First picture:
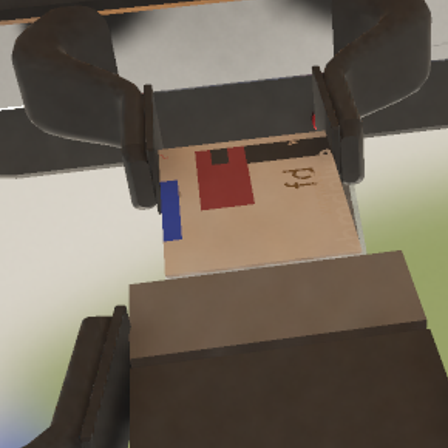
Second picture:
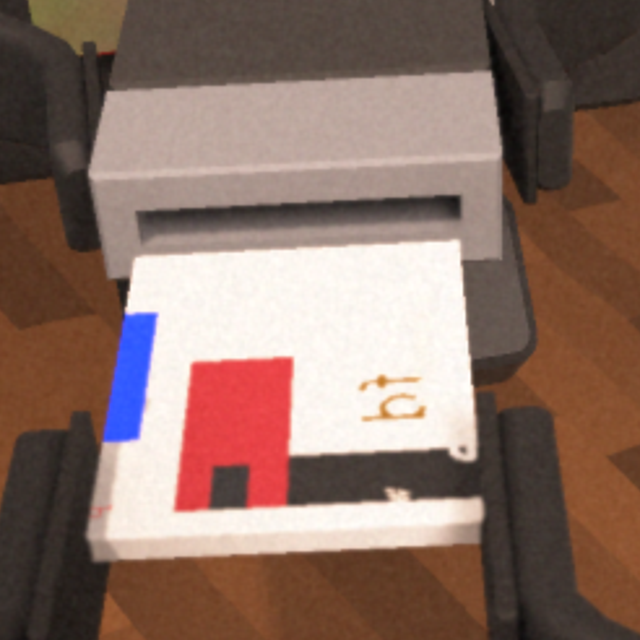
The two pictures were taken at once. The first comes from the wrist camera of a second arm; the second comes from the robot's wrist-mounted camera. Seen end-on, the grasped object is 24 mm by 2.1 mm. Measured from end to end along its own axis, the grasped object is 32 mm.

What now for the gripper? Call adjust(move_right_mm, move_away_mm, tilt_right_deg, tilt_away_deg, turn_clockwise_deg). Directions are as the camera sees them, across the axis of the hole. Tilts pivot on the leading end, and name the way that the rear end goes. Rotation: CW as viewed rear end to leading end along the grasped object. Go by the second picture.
adjust(0.0, 0.0, 0, 0, 0)
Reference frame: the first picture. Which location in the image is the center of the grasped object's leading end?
[265, 271]
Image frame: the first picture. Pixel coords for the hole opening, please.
[270, 298]
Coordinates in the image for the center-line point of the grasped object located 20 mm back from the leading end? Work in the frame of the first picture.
[250, 188]
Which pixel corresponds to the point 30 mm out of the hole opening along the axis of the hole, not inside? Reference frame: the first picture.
[247, 172]
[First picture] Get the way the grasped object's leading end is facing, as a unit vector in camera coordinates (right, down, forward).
[0.15, 0.68, -0.72]
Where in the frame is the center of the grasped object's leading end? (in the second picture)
[298, 259]
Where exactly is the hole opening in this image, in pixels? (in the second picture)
[299, 220]
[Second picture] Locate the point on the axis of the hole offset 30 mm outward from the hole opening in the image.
[289, 462]
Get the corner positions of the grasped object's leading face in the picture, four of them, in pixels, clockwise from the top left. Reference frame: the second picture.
[135, 255], [458, 239], [459, 264], [139, 280]
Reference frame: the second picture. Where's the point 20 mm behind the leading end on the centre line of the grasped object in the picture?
[291, 422]
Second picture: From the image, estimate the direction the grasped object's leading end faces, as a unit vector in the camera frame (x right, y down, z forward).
[-0.02, -0.68, 0.73]
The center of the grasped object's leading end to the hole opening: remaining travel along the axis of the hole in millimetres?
5.7 mm
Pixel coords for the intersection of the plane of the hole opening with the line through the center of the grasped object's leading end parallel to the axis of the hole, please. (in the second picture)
[299, 220]
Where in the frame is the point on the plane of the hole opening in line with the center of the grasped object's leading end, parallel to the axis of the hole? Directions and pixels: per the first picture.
[270, 298]
